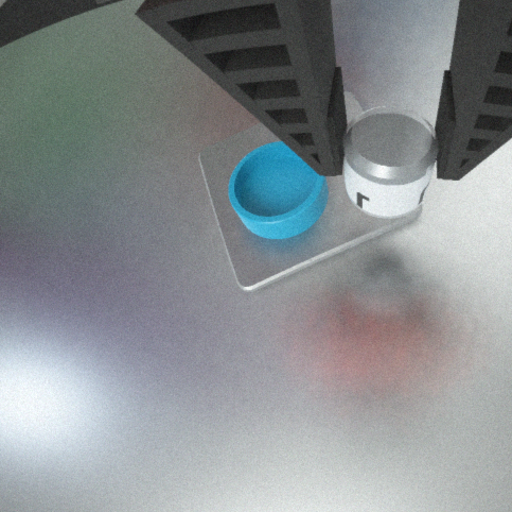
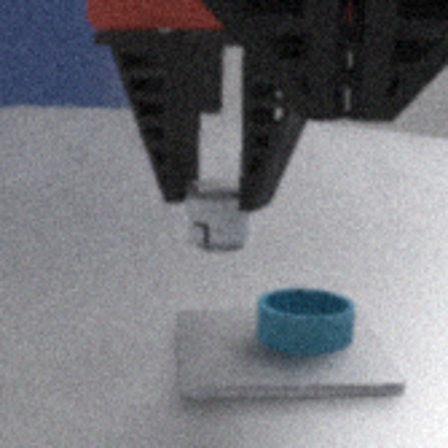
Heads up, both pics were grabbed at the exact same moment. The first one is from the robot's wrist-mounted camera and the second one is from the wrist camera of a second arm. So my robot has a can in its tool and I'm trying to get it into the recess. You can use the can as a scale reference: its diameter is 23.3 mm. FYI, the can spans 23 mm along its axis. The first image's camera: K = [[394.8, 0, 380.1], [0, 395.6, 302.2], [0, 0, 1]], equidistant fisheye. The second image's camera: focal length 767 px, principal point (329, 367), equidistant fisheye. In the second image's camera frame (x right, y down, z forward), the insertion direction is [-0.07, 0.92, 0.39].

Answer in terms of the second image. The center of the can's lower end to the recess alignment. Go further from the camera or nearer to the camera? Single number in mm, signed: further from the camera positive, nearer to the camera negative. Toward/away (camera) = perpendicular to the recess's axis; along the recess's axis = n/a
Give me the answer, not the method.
-24
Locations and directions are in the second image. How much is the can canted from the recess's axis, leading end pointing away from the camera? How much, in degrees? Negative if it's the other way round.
-1
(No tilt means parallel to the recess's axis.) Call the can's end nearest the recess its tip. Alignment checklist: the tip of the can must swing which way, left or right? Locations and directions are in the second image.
left
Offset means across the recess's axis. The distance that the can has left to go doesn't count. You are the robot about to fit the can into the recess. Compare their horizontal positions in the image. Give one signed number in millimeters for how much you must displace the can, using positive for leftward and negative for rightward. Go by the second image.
-31 mm
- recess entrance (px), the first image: (274, 179)
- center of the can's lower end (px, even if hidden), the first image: (386, 186)
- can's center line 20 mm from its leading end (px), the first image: (390, 143)
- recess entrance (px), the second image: (306, 302)
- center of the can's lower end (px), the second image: (219, 246)
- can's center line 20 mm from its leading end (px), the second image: (218, 191)
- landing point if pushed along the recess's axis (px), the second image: (218, 278)
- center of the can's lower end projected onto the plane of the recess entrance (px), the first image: (385, 207)
